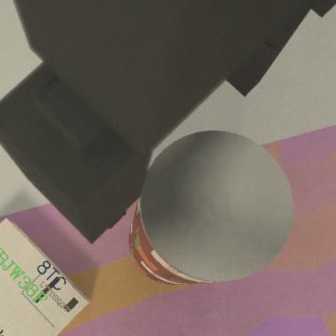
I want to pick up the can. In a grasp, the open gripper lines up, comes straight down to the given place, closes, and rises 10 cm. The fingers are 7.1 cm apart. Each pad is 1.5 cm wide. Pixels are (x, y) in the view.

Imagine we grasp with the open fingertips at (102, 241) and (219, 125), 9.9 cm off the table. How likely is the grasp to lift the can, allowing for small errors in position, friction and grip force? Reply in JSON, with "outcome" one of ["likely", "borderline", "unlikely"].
{"outcome": "borderline"}
